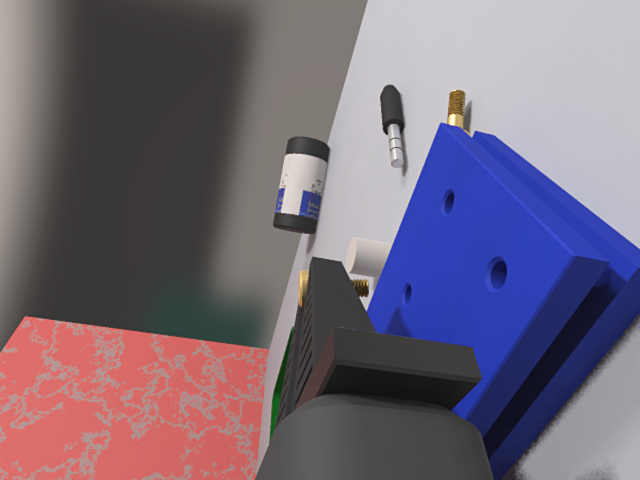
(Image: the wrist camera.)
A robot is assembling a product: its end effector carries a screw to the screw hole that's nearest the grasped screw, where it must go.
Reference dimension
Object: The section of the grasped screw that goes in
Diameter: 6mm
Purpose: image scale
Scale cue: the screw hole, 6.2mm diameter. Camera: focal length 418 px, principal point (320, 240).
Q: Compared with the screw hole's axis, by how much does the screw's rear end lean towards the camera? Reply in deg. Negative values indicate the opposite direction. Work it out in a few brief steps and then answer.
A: If it were straight, the screw would be seen about 73° from end-on
It's seen about 78° from end-on
Its rear end leans 78 - 73 = 5° further from the camera, so its tip points nearer to the camera
=> -5
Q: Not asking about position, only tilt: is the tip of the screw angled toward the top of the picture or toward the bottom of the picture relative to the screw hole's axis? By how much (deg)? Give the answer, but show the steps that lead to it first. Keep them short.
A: Tip at (367, 288)
20 mm back along its center line: (304, 288)
If it were straight, that would be at (305, 277)
The difference has a component of 11.0 px toward the bottom of the picture
At about 3.24 px/mm, that's 11.0 / 3.24 = 3.4 mm
Its rear end leans asin(3.4 / 20) = 10° that way, so its tip points toward the top of the picture
=> 10° up
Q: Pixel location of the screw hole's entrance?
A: (406, 294)
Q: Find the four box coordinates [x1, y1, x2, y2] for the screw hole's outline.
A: [402, 285, 410, 304]
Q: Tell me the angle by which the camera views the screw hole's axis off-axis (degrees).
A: 68
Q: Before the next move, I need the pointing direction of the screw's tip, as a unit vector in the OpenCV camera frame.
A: [1.00, 0.00, 0.10]
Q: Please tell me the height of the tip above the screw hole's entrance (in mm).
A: 13.2
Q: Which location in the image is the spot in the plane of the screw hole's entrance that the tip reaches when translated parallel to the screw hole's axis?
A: (406, 294)
